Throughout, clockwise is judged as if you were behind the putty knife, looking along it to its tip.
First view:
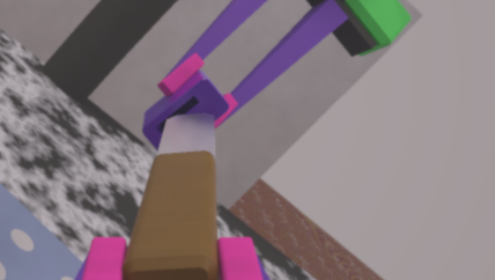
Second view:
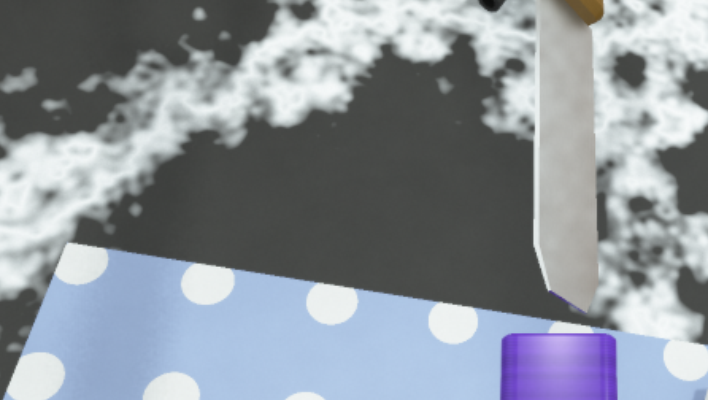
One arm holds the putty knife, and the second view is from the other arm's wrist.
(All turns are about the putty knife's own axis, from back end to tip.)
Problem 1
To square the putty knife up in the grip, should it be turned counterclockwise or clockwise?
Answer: Clockwise
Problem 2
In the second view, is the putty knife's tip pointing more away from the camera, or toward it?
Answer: Toward
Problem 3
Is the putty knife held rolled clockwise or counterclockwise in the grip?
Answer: Counterclockwise
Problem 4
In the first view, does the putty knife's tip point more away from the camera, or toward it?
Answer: Away
